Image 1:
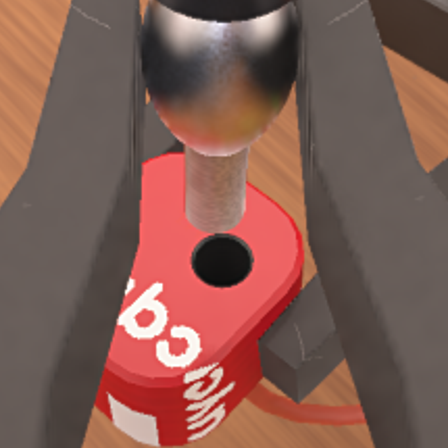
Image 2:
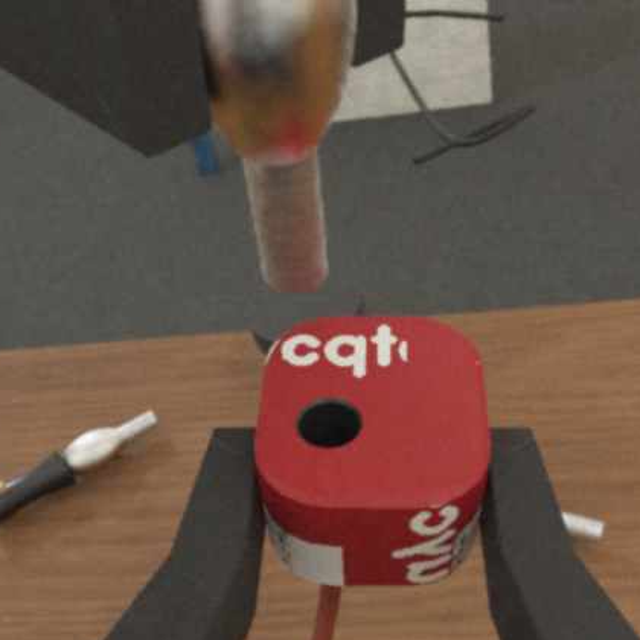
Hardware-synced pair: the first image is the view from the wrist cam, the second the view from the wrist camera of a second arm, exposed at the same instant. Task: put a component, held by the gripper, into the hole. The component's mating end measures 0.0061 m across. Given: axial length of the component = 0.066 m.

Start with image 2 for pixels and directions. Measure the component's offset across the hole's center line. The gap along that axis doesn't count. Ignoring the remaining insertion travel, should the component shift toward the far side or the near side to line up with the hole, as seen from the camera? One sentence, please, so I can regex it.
It should shift toward the near side.

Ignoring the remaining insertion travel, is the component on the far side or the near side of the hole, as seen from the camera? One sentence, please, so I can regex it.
It is on the far side.

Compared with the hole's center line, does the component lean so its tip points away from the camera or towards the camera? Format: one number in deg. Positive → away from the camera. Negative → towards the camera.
1

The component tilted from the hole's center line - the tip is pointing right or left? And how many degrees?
Right, 2°

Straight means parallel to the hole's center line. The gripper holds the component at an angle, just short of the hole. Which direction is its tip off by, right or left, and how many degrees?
Right, 2 degrees

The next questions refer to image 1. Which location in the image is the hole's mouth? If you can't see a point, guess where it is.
[222, 260]

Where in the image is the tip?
[214, 209]

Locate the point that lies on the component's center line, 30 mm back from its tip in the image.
[221, 3]

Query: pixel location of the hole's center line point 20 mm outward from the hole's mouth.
[219, 156]

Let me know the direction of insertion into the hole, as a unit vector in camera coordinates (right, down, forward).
[0.03, 0.68, 0.73]

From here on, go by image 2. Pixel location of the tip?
[295, 273]

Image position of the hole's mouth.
[329, 422]

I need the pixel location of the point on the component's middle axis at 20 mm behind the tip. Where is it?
[267, 62]

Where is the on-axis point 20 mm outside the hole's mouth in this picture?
[319, 273]

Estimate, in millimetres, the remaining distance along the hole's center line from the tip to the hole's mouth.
17.1 mm

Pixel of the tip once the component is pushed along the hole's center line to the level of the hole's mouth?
[307, 397]

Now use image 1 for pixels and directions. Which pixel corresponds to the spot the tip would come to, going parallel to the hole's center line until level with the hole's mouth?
[217, 294]

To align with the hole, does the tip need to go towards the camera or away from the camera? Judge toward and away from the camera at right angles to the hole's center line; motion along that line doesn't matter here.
Away
